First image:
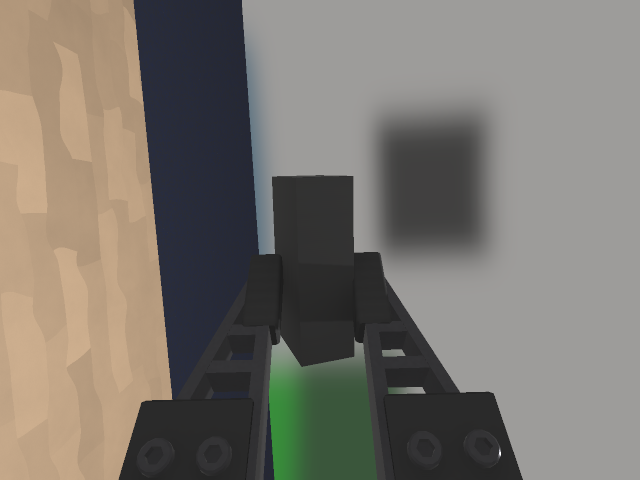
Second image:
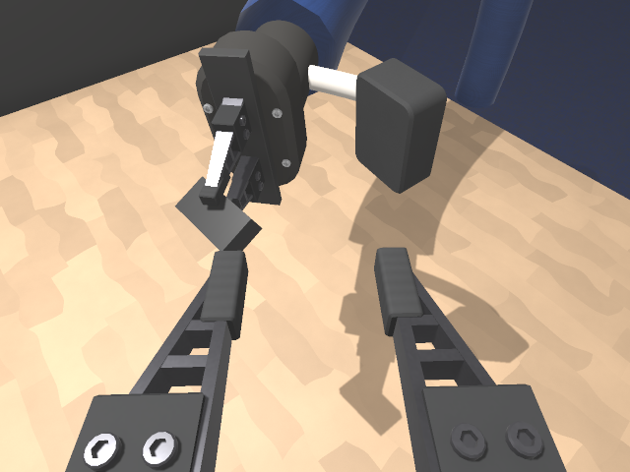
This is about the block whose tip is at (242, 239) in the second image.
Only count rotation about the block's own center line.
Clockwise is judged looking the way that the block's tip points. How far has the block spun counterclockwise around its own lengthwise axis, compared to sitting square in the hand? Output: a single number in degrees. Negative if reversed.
-19

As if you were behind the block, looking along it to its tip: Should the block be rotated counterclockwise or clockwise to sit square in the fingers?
counterclockwise
